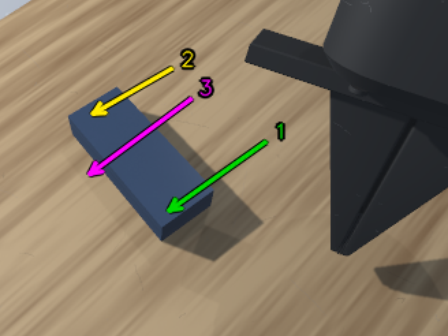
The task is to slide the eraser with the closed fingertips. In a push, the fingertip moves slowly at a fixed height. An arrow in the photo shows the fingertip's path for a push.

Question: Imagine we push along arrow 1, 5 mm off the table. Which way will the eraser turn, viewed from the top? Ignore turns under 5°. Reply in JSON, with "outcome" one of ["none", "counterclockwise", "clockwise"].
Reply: {"outcome": "clockwise"}
